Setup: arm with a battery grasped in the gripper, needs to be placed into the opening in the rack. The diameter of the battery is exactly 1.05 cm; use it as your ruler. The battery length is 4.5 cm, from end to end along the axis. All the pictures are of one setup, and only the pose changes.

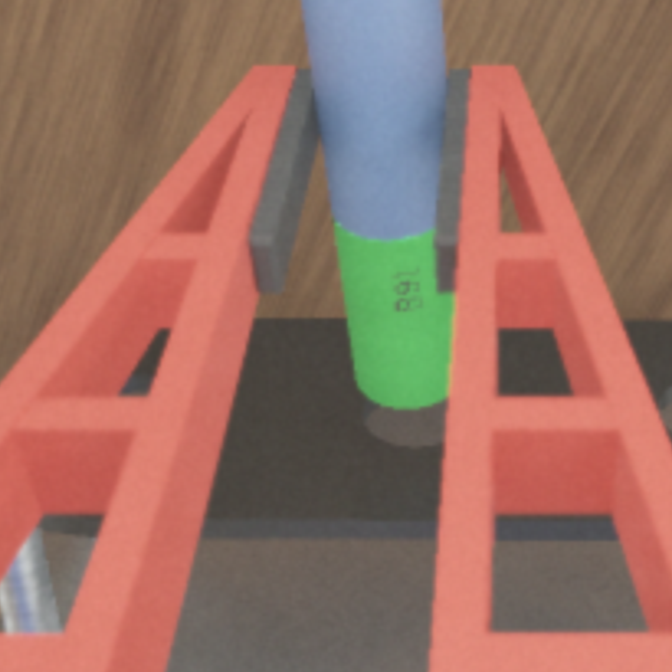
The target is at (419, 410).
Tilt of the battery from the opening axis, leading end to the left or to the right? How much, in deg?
3 degrees right
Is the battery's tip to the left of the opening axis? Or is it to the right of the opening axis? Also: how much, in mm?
0.6 mm left
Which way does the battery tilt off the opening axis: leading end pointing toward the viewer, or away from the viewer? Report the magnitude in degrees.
8 degrees away
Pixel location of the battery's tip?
(412, 370)
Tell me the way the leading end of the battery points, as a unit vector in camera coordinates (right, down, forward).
[0.03, 0.83, 0.56]
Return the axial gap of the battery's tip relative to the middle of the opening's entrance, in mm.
8.8

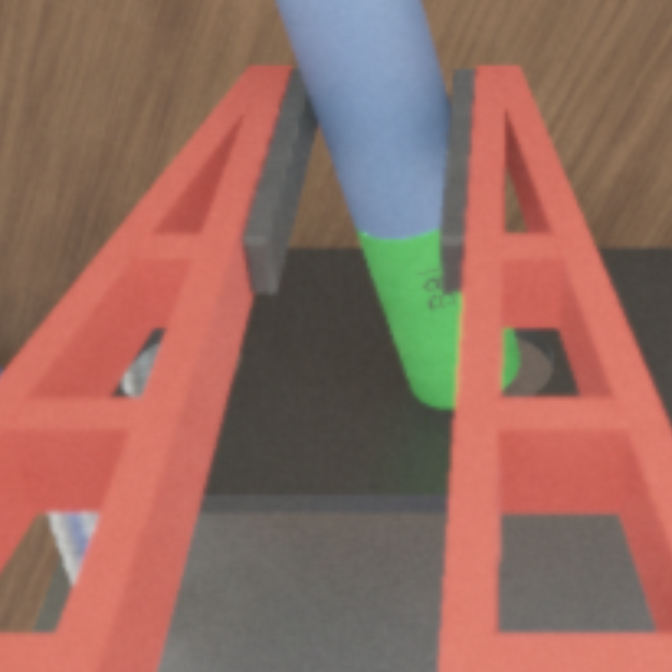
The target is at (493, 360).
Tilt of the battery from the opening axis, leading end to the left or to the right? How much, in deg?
12 degrees right
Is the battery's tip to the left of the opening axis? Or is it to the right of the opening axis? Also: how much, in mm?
2.6 mm left
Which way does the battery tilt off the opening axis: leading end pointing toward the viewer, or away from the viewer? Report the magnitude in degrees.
3 degrees toward
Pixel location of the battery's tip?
(465, 370)
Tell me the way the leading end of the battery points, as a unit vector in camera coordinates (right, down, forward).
[0.21, 0.82, 0.53]
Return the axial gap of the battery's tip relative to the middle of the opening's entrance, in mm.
1.1

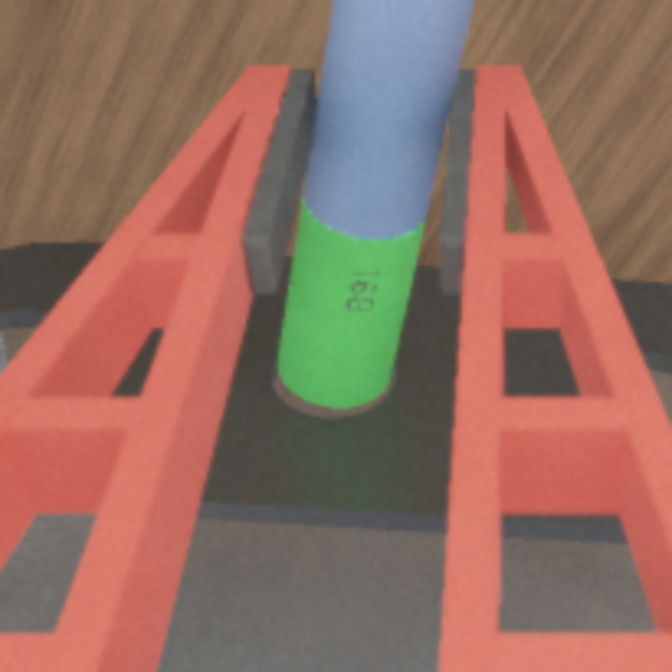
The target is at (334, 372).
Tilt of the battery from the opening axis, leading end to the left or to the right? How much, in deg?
7 degrees left
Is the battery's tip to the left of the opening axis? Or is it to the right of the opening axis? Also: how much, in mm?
0.0 mm
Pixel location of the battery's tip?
(334, 369)
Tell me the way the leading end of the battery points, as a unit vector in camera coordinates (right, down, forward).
[-0.22, 0.82, 0.53]
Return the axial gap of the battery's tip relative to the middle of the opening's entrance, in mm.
0.8

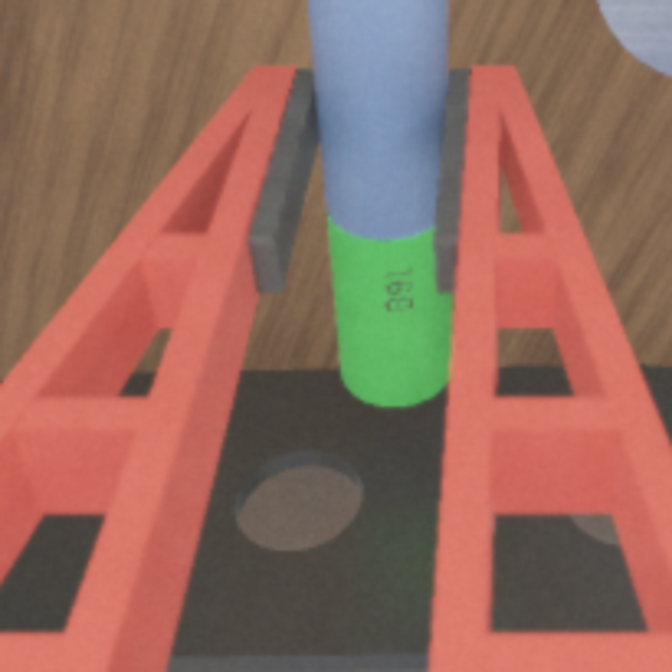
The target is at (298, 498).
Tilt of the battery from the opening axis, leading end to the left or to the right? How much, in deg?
2 degrees left
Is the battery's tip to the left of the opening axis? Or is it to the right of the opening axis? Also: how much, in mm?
10.6 mm right
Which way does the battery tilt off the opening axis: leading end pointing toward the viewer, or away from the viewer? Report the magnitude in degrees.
1 degree away
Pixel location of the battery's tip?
(397, 368)
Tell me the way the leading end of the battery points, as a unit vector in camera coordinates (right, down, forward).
[-0.02, 0.82, 0.57]
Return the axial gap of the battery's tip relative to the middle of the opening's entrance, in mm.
7.2
